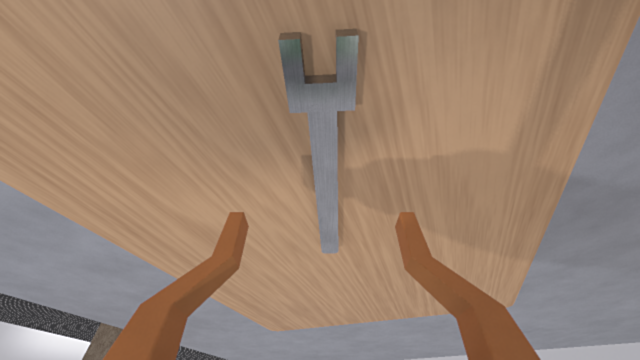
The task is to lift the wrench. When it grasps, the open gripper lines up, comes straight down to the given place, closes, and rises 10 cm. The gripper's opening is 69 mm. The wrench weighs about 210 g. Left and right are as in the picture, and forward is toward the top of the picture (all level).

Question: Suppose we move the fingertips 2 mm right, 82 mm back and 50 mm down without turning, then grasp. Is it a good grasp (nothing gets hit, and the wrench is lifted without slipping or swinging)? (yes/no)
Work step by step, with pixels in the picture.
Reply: Open fingertips: (280, 227) and (365, 227)
Their height above the table: 5 mm
Way in: clear.
The fingers overlap it by 4 mm from their tips.
Width at the pads: 14 mm
Once gripped, the pads press on it head-on.
Weight: about 210 g
Center of mass: (325, 172), 62 mm horizontally from the middle of where it's gripped
The pads can hold that.
Answer: yes

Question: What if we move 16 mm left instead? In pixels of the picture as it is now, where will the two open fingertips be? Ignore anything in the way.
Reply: (211, 219) and (361, 219)

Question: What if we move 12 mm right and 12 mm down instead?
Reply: (275, 198) and (416, 199)
